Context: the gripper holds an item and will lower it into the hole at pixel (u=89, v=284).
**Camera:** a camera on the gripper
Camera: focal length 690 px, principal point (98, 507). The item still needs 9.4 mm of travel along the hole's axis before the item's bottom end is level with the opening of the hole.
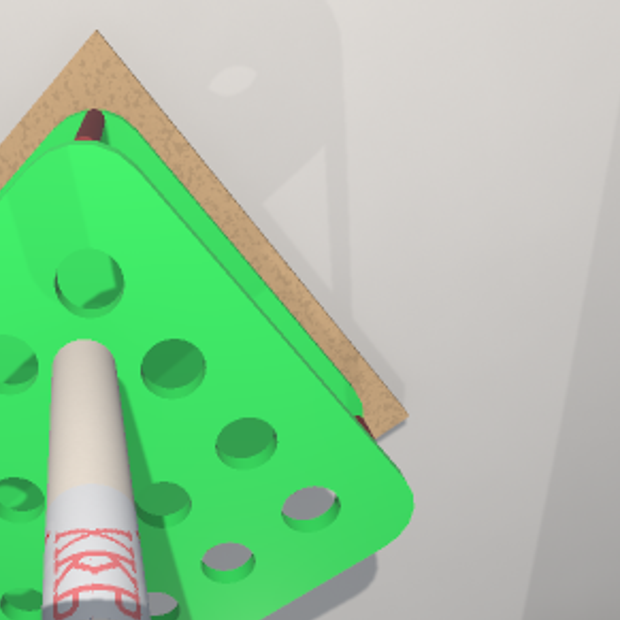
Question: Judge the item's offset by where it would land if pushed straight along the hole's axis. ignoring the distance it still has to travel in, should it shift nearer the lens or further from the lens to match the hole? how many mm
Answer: nearer the lens, 14 mm

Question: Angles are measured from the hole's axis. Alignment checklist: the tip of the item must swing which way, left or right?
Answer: right

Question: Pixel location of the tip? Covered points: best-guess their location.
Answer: (84, 367)

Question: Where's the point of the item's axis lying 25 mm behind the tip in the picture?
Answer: (87, 430)

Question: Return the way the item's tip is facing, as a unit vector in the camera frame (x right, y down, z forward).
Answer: [-0.04, -0.59, 0.81]

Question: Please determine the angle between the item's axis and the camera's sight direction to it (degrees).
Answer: 25

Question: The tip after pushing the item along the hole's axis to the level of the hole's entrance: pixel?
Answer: (86, 348)
